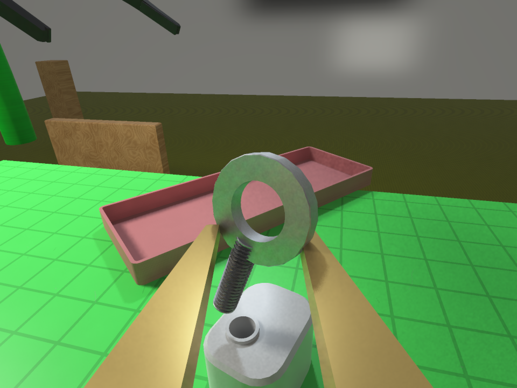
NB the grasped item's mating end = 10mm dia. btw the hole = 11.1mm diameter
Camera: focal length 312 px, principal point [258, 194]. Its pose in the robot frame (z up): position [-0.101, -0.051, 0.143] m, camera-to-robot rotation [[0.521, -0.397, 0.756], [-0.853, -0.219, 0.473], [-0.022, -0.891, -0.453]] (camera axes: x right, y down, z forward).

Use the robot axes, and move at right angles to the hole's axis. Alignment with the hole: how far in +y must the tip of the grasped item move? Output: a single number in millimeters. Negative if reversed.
-6.8

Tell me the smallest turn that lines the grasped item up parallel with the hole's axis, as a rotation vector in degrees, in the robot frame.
[-17, -11, 0]

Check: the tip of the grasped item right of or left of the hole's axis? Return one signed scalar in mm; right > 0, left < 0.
-6.5

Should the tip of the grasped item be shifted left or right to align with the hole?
Right

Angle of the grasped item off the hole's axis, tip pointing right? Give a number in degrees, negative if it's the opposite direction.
-19.8

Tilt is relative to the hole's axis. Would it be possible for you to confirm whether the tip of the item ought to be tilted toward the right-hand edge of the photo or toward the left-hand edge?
It ought to be tilted toward the right-hand edge.

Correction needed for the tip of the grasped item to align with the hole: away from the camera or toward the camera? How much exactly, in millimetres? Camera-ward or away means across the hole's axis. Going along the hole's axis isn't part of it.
Toward, 2.7 mm

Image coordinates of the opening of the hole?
[242, 326]

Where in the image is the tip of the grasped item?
[224, 304]

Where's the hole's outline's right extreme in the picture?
[255, 325]

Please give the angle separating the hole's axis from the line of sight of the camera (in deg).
40.2°

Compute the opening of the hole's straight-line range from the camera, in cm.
14.1 cm

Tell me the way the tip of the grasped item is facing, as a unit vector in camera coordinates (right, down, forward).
[-0.32, 0.85, 0.42]

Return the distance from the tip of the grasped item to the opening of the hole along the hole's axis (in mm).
10.9 mm

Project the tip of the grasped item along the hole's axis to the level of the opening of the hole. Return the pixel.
[226, 323]
